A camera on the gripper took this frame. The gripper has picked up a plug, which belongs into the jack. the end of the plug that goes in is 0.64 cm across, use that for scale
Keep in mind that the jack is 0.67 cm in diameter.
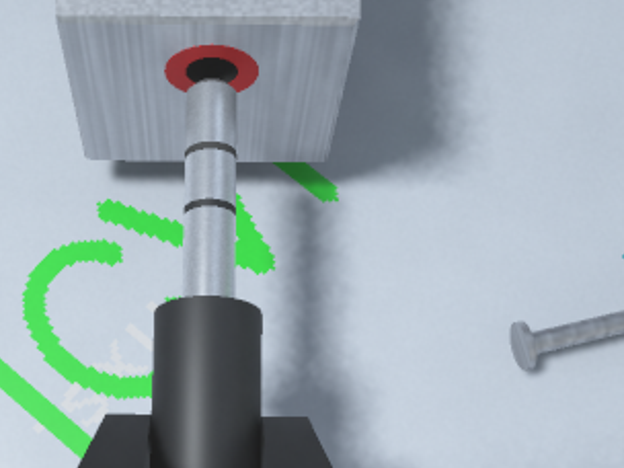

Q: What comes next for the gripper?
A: It's lined up and straight, so push it straight in.
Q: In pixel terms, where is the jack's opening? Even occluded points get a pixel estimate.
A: (211, 71)
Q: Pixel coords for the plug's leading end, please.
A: (211, 88)
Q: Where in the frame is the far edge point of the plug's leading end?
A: (211, 97)
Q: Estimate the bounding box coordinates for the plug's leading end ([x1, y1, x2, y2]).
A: [194, 78, 229, 97]
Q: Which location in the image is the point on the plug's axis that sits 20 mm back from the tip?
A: (209, 236)
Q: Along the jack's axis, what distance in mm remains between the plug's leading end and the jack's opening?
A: 2.2 mm
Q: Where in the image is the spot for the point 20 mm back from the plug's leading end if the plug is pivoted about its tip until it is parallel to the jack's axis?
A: (209, 236)
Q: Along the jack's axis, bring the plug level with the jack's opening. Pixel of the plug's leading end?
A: (212, 72)
